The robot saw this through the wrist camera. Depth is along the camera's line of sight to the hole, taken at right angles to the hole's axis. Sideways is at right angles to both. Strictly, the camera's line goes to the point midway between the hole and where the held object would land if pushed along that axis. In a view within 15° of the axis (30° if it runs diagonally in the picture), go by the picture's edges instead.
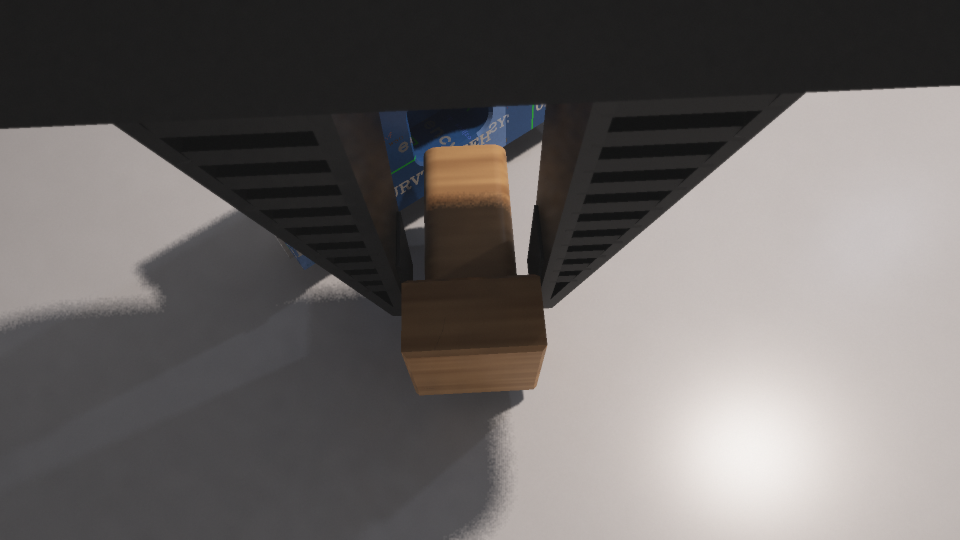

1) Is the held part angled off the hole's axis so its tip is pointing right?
yes
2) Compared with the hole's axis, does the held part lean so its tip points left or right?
right
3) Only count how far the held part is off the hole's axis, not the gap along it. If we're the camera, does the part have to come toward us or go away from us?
toward us
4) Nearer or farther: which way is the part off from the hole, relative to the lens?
Farther
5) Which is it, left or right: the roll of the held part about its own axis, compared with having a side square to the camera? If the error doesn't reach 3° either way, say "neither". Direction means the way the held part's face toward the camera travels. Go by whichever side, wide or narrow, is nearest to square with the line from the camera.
neither
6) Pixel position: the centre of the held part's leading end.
(465, 171)
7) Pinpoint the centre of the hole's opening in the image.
(452, 116)
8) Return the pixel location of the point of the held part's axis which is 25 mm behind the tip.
(469, 254)
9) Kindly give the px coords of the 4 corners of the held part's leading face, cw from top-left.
(422, 147), (506, 143), (504, 192), (429, 195)
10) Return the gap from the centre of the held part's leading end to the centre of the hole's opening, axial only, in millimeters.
7.6
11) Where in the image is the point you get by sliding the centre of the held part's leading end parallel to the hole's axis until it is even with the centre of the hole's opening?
(448, 154)
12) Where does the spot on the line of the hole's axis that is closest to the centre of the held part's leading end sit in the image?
(470, 134)
